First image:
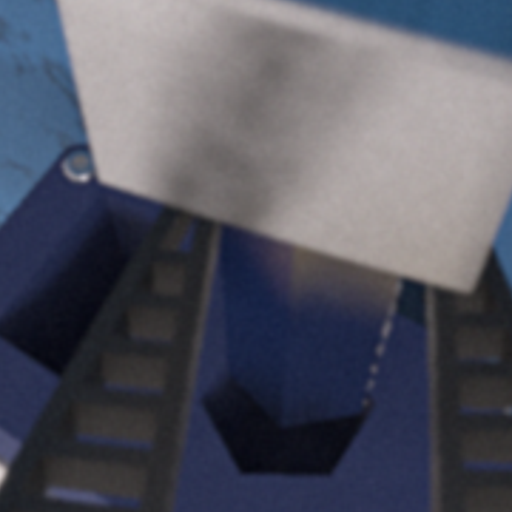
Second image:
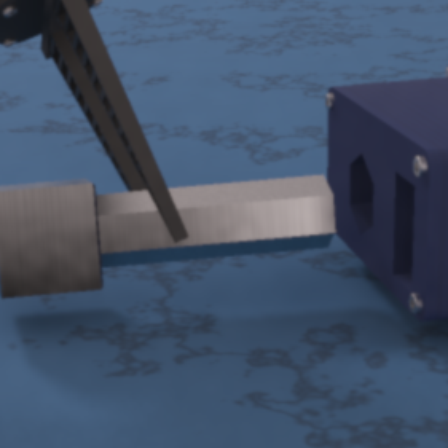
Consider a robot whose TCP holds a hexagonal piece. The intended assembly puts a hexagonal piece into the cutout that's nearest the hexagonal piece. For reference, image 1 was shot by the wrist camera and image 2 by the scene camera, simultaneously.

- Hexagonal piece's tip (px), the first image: (306, 356)
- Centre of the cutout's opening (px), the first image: (287, 403)
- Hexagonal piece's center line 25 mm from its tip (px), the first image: (313, 298)
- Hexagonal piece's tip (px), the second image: (325, 211)
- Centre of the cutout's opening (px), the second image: (361, 194)
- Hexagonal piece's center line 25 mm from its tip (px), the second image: (254, 217)
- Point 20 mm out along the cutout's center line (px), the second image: (304, 199)
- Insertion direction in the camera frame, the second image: [1.00, -0.09, 0.03]
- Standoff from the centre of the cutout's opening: 12.3 mm
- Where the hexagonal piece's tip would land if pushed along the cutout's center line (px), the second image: (360, 208)
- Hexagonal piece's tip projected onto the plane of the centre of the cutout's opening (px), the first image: (305, 380)

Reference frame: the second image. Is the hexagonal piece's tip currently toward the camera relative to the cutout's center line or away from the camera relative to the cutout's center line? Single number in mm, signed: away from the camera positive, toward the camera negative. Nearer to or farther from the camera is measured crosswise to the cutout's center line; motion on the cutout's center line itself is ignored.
1.9

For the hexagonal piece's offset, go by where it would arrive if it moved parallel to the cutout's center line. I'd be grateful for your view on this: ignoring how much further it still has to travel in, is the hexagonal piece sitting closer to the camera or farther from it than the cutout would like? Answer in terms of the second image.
farther

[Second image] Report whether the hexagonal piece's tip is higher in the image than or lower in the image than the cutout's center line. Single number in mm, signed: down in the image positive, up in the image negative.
4.8

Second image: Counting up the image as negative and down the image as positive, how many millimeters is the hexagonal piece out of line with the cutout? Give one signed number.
+4.8 mm

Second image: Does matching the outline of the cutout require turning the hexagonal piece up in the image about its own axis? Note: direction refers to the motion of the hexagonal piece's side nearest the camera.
No

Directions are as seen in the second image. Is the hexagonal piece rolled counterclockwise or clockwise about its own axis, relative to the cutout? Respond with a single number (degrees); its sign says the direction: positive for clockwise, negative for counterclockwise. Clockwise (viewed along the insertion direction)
-13

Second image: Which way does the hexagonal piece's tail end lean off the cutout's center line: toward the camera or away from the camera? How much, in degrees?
1° away
